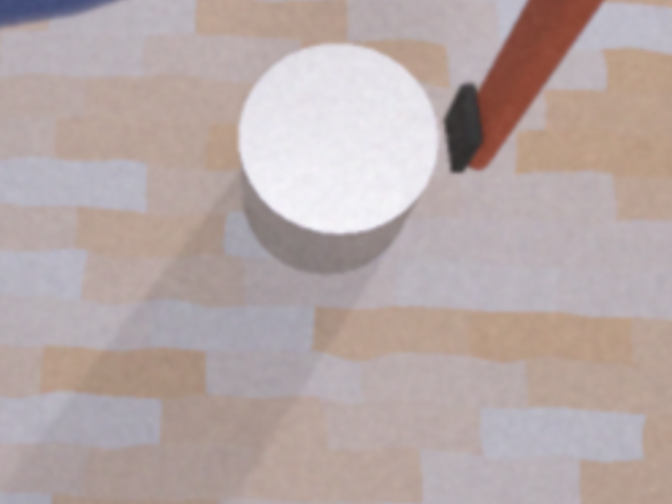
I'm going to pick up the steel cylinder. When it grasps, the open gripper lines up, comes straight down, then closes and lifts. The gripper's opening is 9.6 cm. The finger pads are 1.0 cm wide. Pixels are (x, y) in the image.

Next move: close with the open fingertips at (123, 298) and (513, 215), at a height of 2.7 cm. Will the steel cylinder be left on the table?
Yes.
